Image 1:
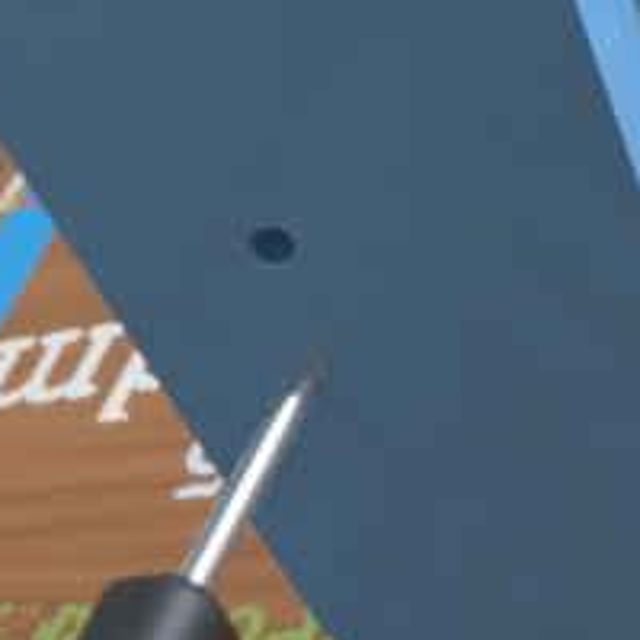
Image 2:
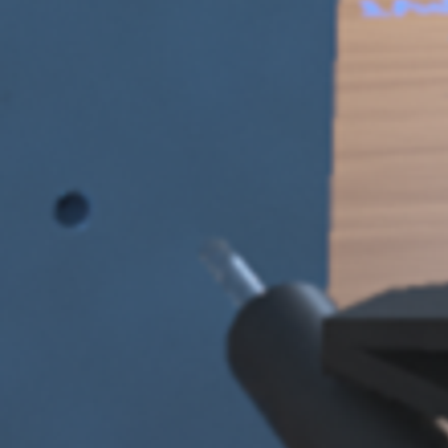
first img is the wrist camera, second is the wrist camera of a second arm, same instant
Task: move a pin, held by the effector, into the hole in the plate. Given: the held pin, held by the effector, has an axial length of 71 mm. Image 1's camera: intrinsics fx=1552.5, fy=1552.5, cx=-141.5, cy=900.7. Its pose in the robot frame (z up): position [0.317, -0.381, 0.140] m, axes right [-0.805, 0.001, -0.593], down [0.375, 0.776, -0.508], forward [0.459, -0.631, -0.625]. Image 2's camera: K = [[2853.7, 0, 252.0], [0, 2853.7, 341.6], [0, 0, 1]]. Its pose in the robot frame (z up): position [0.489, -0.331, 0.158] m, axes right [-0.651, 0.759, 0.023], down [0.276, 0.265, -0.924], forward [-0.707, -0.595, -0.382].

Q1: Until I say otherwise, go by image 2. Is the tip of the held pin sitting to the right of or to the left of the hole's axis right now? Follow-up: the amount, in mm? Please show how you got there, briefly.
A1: Tip at [203, 238], hole at [73, 211]
Gap along the axis ≈ 10.3 mm
Pushed straight in, it lands at [158, 197]
Its miss has a component of 86.3 px right
Scale that way ≈ 11.32 px/mm
Offset = 86.3 / 11.32 = 7.6 mm
=> right, 7.6 mm
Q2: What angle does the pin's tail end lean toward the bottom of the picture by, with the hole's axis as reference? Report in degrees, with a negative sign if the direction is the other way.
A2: -2
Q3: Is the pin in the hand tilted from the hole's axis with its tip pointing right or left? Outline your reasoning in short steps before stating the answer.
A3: Tip at [203, 238]
30 mm back along its center line: [304, 365]
If it were straight, that would be at [353, 375]
The difference has a component of 47.9 px left
At about 12.87 px/mm, that's 47.9 / 12.87 = 3.7 mm
Its tail end leans asin(3.7 / 30) = 7° that way, so its tip points right
=> right
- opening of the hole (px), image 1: [272, 249]
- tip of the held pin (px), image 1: [331, 326]
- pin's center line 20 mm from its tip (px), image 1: [205, 561]
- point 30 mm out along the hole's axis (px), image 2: [203, 341]
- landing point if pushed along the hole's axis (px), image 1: [371, 214]
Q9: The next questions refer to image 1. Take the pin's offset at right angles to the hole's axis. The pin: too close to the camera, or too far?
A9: Too close
